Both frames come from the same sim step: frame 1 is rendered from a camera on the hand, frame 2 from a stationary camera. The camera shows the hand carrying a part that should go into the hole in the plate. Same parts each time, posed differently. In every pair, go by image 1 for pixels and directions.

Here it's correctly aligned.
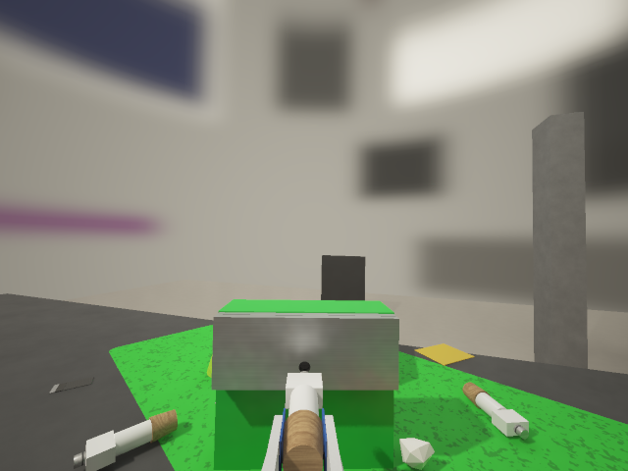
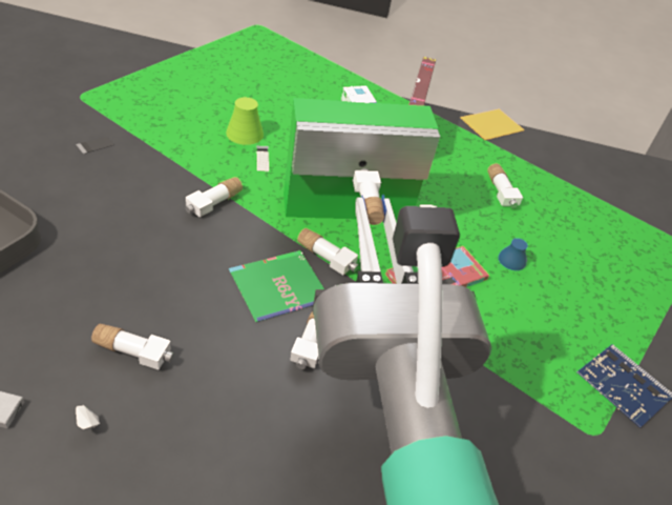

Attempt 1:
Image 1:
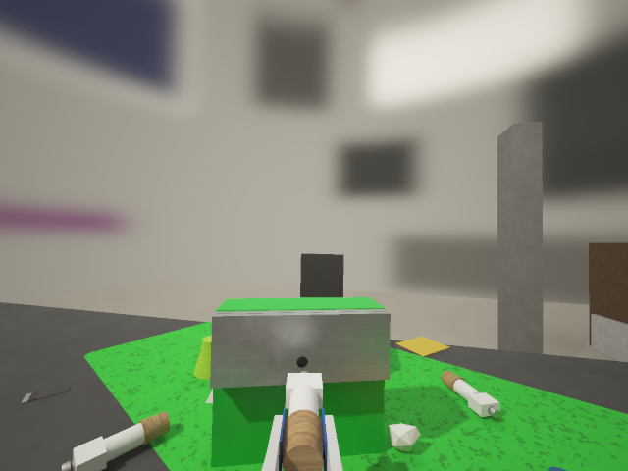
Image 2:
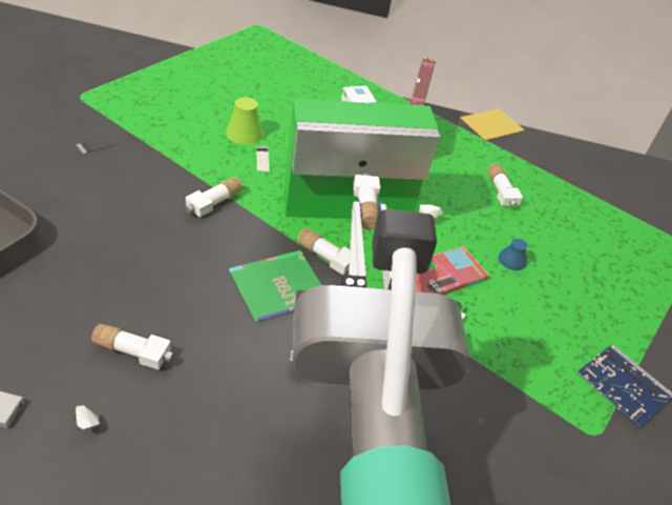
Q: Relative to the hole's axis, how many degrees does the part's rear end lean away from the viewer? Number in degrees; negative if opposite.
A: -1
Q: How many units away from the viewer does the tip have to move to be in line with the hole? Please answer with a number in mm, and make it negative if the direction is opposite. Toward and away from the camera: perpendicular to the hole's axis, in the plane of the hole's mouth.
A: 0.0

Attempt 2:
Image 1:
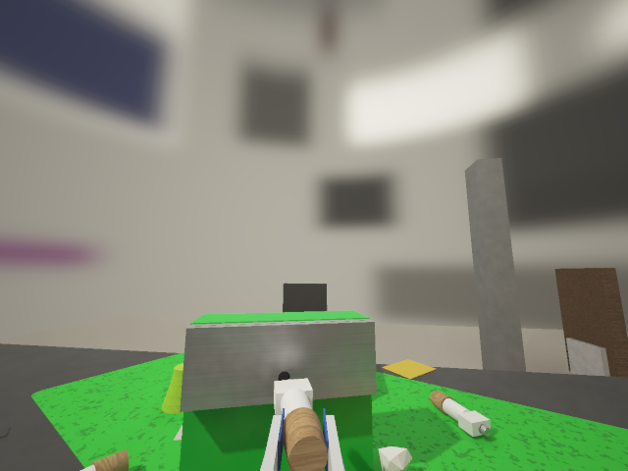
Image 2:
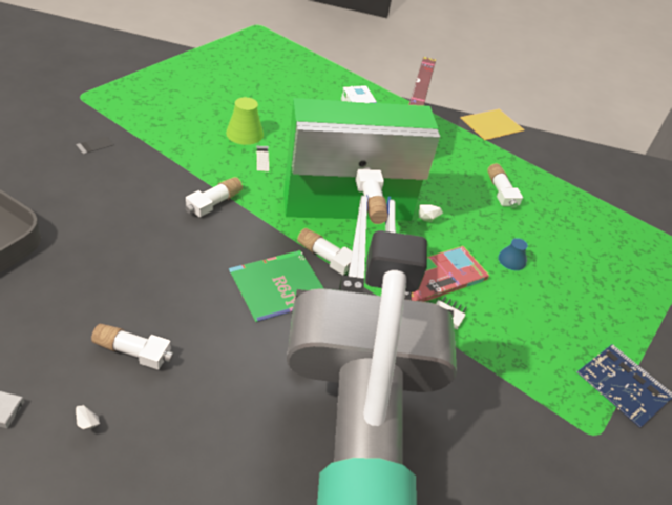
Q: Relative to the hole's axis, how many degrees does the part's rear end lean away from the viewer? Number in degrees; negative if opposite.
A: 1
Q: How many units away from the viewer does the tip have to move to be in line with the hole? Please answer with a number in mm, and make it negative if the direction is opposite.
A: -1.7
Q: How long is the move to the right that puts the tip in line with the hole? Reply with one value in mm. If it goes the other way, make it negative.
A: -2.6

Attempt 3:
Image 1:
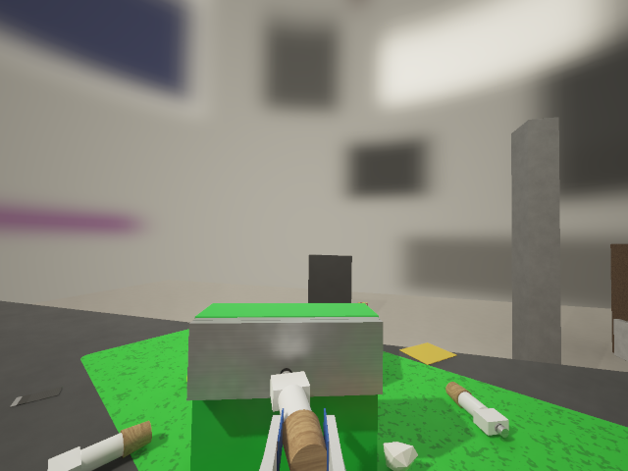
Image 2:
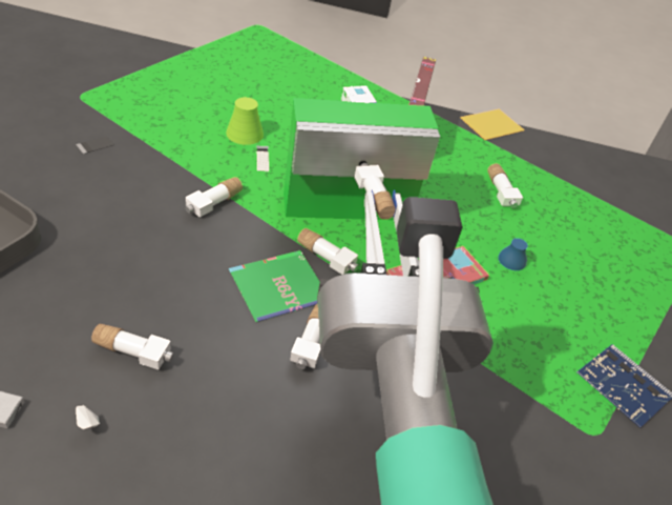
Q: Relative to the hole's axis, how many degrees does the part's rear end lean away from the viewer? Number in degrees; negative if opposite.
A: 0
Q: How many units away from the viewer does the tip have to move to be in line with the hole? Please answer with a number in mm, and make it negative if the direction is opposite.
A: 1.9

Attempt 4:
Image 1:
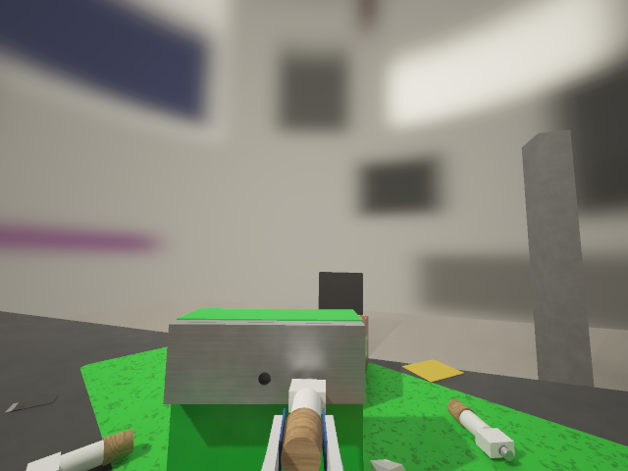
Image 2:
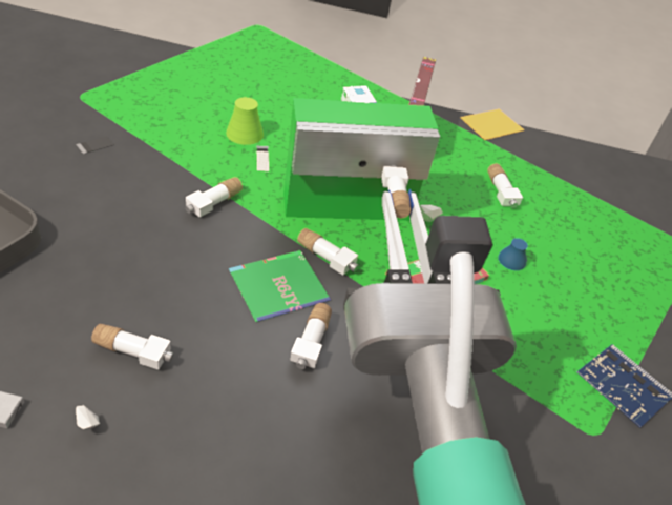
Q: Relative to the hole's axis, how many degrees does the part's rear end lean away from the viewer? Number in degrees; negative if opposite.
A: -2
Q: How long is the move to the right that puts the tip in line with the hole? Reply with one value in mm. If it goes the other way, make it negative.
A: -28.4
